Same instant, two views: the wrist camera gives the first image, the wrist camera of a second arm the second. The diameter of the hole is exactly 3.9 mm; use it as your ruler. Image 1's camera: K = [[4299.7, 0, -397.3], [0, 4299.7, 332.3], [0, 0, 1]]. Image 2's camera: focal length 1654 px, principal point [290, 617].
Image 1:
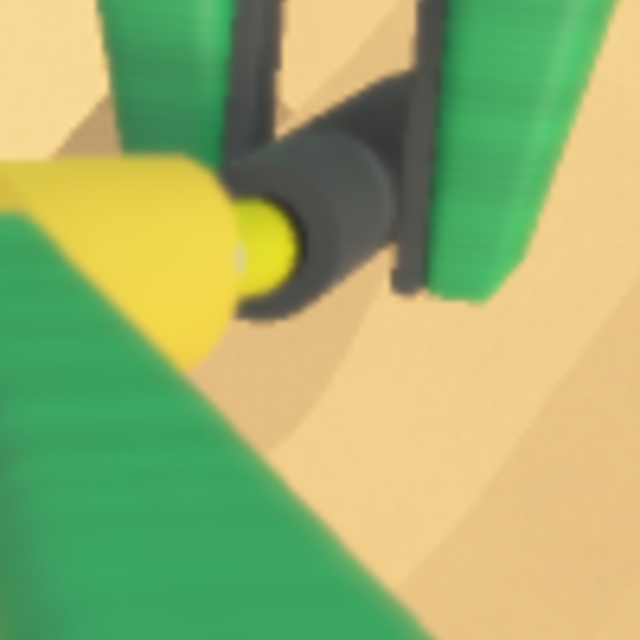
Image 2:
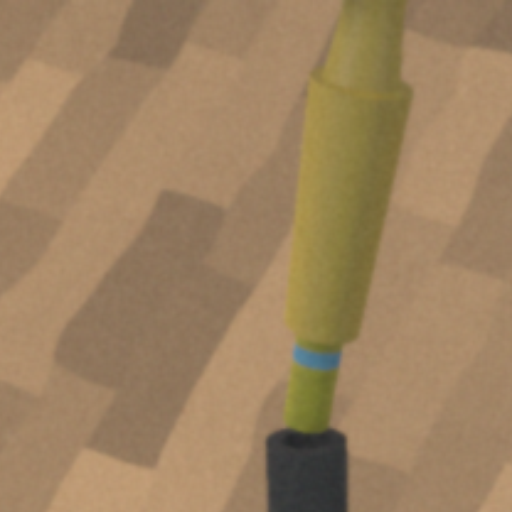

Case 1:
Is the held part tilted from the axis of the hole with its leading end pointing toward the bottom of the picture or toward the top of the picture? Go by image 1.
down
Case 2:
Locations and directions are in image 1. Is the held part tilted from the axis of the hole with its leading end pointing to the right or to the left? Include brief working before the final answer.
Leading end at [251, 247]
10 mm back along its center line: [148, 270]
If it were straight, that would be at [191, 287]
The difference has a component of 43.9 px to the left
At about 26.26 px/mm, that's 43.9 / 26.26 = 1.7 mm
Its back end leans asin(1.7 / 10) = 10° that way, so its leading end points to the right
=> right
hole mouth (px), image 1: [259, 242]
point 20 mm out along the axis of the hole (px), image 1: [133, 327]
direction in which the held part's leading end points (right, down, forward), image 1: [0.51, -0.10, 0.85]
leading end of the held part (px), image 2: [306, 423]
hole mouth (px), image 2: [306, 440]
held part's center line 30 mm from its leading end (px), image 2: [370, 27]
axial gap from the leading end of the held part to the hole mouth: 1.4 mm
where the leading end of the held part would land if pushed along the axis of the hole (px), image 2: [306, 440]
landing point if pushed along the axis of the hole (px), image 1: [259, 241]
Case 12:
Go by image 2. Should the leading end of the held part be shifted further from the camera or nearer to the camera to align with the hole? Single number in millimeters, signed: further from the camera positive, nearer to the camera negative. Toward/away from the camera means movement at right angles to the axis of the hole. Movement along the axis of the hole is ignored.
0.0
